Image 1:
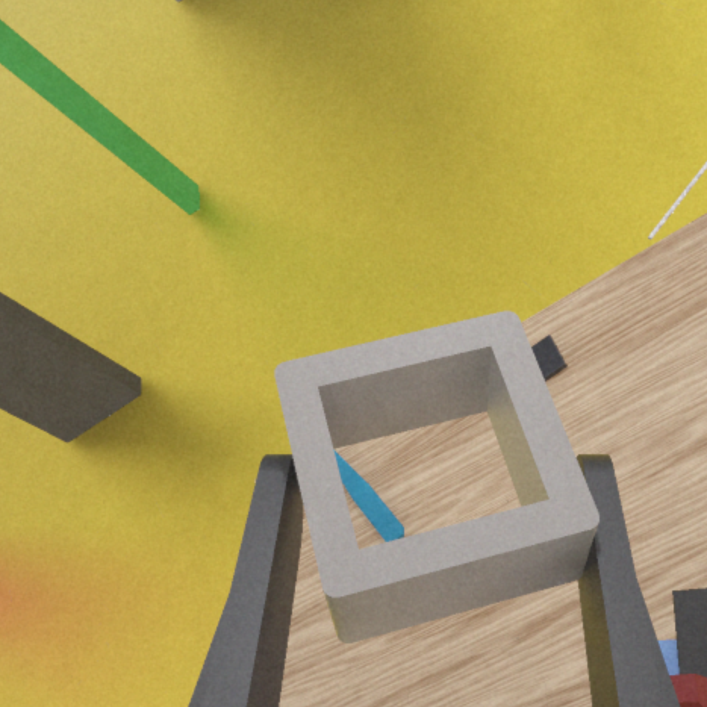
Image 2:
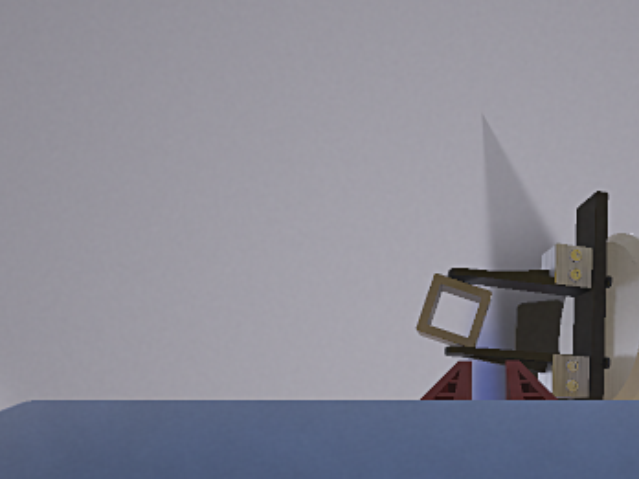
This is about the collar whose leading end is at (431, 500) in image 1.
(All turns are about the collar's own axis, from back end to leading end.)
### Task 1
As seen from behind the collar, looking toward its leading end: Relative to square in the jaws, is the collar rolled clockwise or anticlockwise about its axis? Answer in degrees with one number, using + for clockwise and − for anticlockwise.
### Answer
-16
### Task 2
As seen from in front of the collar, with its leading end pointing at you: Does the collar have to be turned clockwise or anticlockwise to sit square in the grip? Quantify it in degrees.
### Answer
anticlockwise, 16°
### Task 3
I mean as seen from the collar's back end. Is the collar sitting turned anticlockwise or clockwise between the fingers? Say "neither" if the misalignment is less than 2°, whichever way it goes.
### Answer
anticlockwise
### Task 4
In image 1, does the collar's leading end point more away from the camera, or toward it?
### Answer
away
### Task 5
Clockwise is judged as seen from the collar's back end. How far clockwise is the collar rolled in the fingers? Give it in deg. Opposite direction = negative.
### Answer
-16
